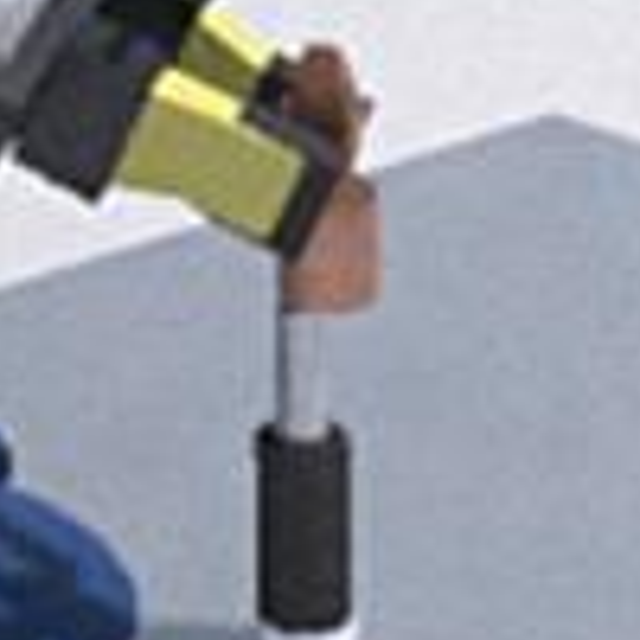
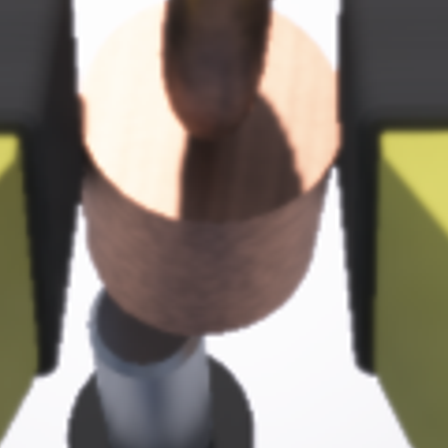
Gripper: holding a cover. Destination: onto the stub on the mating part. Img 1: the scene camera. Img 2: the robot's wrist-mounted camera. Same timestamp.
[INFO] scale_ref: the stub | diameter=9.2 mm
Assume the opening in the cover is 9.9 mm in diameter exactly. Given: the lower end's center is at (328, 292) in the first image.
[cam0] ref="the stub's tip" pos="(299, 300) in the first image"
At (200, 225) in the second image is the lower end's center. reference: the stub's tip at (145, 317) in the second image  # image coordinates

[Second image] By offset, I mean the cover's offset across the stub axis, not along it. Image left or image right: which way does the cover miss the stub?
Image right
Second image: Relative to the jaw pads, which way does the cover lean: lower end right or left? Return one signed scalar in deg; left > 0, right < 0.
4
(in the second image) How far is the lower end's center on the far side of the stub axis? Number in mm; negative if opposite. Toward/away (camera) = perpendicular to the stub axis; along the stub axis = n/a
5
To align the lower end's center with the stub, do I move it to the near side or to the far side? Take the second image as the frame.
near side
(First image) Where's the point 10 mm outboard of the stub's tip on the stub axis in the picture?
(299, 245)
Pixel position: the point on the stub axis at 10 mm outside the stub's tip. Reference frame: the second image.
(137, 260)
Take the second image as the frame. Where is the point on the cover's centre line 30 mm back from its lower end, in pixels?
(220, 9)
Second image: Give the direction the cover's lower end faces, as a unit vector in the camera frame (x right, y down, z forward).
[-0.04, 0.63, 0.77]
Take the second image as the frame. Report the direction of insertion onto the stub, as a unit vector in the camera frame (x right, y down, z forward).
[0.03, 0.63, 0.78]
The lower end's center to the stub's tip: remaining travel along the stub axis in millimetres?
4 mm
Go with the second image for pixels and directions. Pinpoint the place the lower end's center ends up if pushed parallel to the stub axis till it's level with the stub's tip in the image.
(202, 247)
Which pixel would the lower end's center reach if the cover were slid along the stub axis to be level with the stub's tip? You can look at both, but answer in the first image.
(328, 312)
